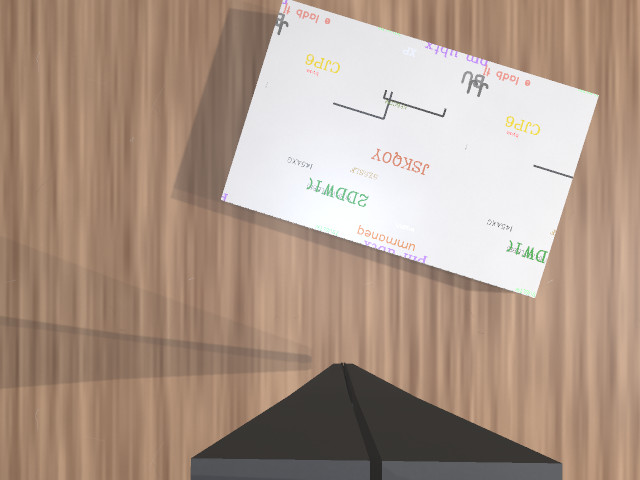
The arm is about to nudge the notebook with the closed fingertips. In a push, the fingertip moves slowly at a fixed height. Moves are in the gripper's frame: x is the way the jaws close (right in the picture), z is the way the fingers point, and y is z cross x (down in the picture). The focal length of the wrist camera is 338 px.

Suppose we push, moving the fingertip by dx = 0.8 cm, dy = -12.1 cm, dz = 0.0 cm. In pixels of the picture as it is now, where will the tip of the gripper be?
[363, 100]

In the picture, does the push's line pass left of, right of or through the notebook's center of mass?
Left of it

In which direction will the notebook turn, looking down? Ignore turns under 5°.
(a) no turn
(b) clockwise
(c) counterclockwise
b

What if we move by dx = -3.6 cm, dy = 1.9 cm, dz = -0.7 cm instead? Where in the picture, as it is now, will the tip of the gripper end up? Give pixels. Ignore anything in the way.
[259, 420]

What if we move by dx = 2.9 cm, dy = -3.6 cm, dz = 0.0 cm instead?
[409, 290]
